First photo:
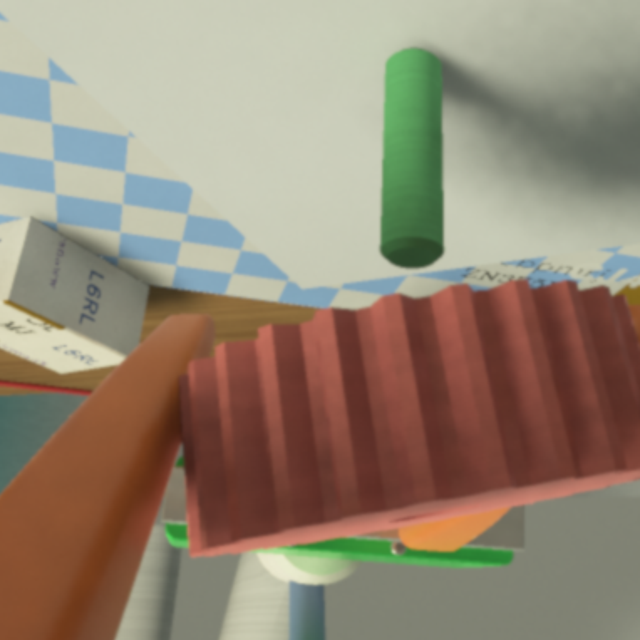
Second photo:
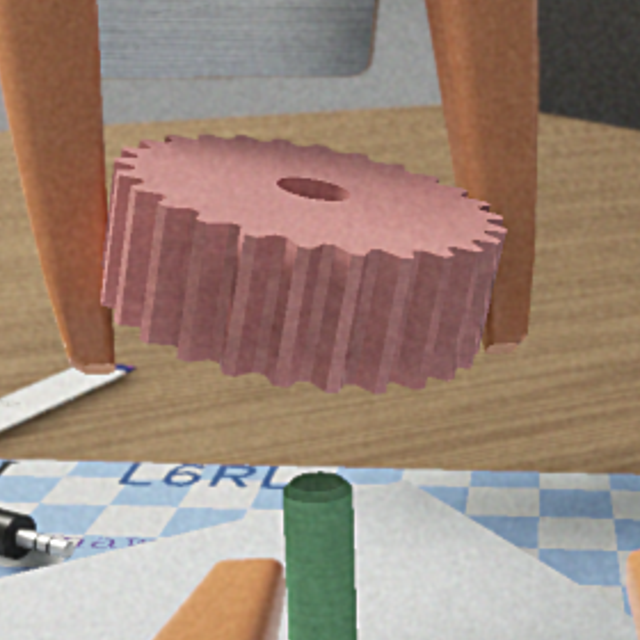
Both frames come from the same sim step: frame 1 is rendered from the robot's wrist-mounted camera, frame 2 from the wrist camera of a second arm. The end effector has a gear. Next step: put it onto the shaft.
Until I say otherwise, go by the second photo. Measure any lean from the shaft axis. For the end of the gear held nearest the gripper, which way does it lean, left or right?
right

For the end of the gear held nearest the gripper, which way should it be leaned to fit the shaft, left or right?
left

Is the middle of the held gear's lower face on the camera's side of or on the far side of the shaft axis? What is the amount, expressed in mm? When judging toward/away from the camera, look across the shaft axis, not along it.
16 mm to the far side

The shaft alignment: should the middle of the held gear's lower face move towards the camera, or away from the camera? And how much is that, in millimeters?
16 mm towards

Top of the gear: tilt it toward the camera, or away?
Away

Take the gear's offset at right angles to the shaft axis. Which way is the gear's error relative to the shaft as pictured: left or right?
Left

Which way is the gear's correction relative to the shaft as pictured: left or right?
Right
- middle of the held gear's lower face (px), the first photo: (405, 353)
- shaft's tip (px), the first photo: (412, 258)
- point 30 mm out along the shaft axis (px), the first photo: (410, 452)
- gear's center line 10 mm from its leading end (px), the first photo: (419, 432)
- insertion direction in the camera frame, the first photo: [0.02, -0.85, 0.53]
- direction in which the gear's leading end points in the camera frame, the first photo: [-0.16, -0.90, 0.41]
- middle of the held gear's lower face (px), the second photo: (292, 311)
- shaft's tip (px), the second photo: (317, 481)
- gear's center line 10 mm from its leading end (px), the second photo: (303, 249)
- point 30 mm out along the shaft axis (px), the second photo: (309, 279)
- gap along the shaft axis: 21 mm
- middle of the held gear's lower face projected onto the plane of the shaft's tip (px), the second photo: (297, 444)
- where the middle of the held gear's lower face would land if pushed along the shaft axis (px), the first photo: (407, 209)
